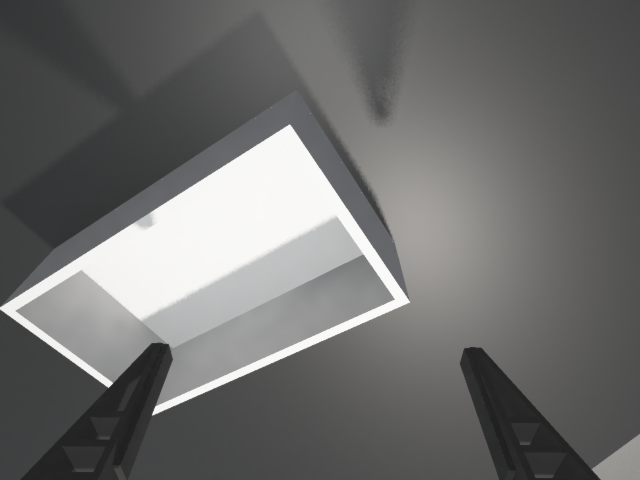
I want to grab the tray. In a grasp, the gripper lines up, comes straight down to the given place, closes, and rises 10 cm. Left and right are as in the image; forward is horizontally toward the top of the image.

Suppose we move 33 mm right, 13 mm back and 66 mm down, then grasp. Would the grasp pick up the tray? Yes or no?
Yes
